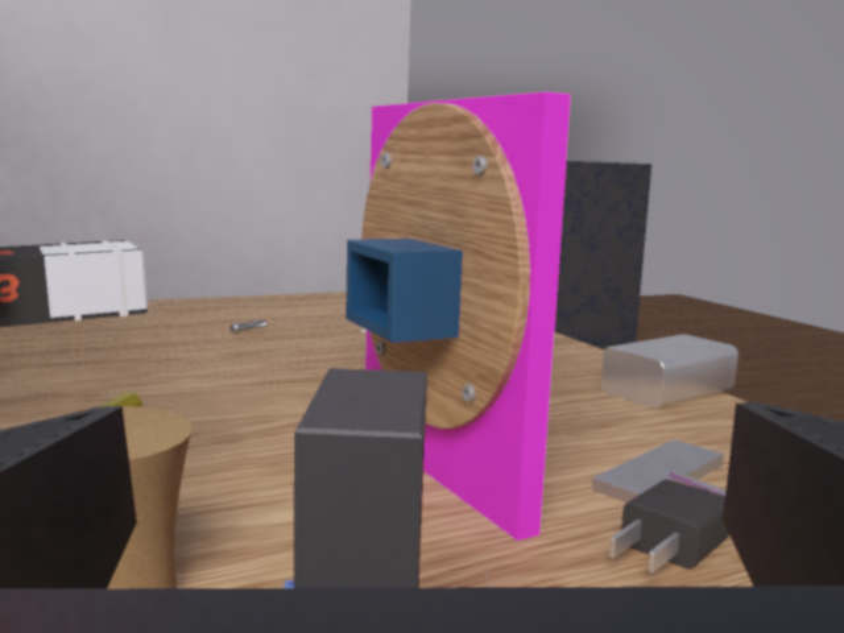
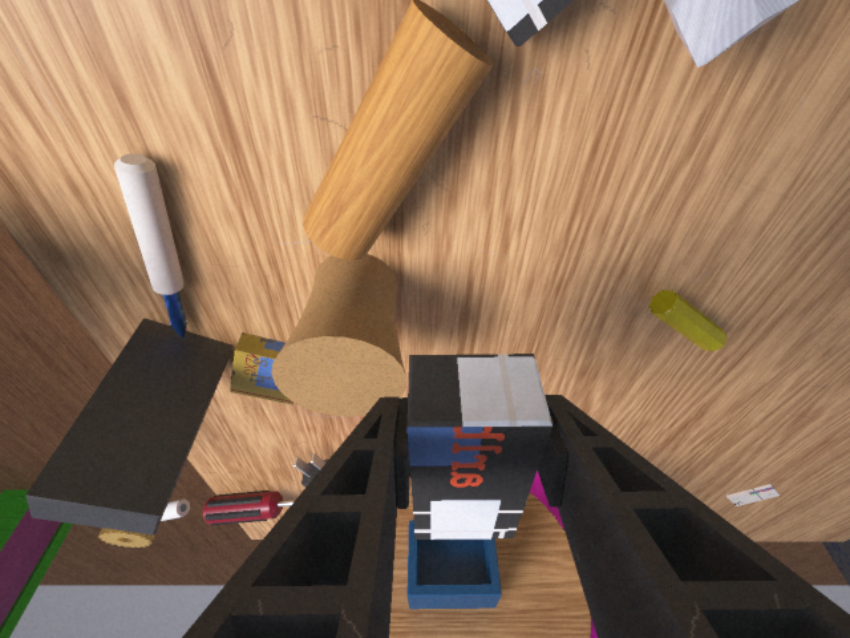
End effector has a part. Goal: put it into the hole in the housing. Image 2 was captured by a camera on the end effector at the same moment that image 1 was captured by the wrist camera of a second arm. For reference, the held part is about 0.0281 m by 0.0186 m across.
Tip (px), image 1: [138, 275]
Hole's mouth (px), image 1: [368, 288]
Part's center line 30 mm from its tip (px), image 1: [29, 283]
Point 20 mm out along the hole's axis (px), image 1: [314, 291]
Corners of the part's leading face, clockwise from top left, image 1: [128, 242], [143, 252], [147, 310], [132, 295]
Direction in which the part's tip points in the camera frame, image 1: [0.88, -0.10, 0.46]
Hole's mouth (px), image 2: [452, 555]
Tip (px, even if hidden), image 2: [461, 506]
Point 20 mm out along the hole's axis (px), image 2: [454, 540]
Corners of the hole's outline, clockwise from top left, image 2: [416, 528], [485, 527], [491, 584], [416, 585]
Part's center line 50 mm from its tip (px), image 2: [472, 411]
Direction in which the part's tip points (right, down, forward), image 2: [0.01, 0.74, 0.67]
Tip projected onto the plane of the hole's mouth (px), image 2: [453, 575]
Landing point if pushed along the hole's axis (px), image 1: [368, 266]
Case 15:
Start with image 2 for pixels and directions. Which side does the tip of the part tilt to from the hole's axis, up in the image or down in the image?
Down
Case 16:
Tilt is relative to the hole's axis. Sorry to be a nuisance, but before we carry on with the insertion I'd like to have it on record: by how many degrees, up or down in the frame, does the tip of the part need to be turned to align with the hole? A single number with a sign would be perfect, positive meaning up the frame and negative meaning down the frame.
+2°
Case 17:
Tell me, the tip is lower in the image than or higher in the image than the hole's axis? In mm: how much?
Lower, 7.8 mm
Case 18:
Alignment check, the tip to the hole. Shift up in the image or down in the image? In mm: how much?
Up, 7.8 mm
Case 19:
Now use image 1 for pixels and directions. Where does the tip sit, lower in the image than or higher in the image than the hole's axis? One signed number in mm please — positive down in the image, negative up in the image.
-7.6
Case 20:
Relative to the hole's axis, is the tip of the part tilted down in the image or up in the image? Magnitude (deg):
Up, 2°
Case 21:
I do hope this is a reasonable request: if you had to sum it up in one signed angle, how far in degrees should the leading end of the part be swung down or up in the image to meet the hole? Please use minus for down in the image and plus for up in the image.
-2°
